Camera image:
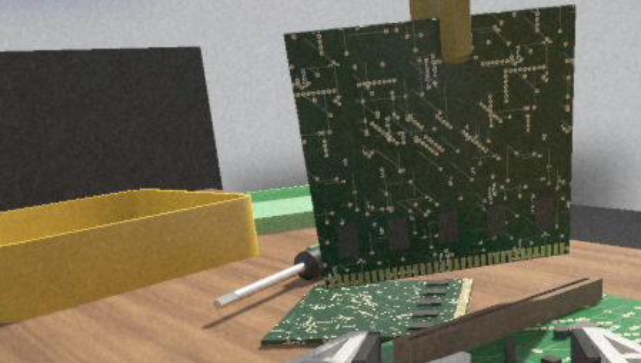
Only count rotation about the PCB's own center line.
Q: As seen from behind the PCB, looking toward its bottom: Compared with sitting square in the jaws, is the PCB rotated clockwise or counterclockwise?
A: Clockwise
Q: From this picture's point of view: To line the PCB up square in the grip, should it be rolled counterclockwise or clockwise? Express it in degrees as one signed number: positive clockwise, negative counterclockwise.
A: -31
